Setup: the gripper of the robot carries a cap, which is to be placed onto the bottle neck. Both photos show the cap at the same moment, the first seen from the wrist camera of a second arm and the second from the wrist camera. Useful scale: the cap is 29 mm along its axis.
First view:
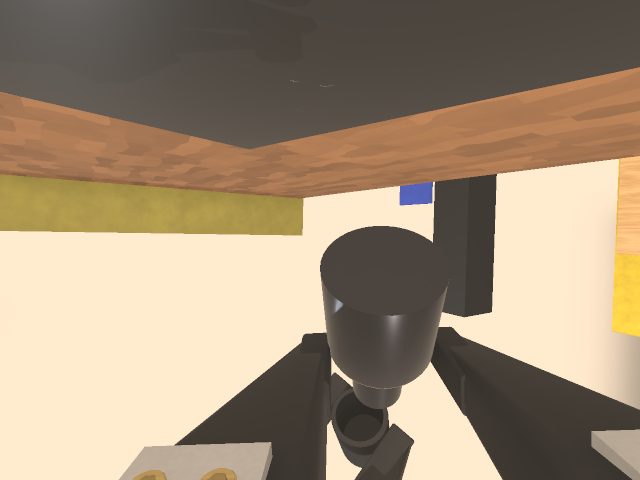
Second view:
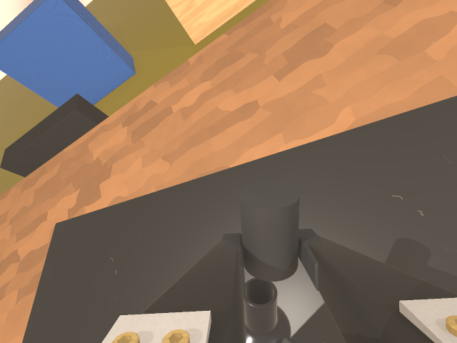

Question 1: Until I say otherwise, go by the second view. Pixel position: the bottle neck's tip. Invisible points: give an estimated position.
(259, 291)
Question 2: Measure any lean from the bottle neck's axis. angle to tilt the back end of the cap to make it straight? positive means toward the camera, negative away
+7°
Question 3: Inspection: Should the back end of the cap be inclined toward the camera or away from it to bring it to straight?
The back end should be inclined 7° toward the camera.
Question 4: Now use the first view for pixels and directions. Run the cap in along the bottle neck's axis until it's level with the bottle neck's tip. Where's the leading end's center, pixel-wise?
(358, 385)
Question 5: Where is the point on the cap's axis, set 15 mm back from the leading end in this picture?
(362, 428)
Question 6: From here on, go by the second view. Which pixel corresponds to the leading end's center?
(270, 262)
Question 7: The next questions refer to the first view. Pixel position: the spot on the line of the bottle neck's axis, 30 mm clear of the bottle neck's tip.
(374, 425)
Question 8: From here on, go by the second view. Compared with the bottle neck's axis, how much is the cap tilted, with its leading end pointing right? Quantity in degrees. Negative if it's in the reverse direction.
1
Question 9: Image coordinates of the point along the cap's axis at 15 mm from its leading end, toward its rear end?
(269, 229)
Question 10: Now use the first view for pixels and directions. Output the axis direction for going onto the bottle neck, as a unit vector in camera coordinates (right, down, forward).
[-0.07, -0.76, -0.64]
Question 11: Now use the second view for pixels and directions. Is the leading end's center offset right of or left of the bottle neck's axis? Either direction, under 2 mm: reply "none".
right
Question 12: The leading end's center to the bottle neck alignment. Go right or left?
left
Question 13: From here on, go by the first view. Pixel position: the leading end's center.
(359, 415)
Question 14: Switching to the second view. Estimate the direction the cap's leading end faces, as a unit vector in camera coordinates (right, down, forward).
[0.07, 0.94, 0.35]
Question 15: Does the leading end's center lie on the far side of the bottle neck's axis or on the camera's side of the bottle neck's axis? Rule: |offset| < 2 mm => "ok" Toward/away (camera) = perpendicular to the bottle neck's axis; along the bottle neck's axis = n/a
camera's side
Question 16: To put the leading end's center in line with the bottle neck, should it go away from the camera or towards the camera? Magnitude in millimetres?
3.4 mm away
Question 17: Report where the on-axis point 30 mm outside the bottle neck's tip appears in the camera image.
(257, 239)
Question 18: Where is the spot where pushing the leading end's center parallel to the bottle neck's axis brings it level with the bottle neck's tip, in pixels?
(270, 298)
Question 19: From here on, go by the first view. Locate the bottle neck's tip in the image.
(376, 385)
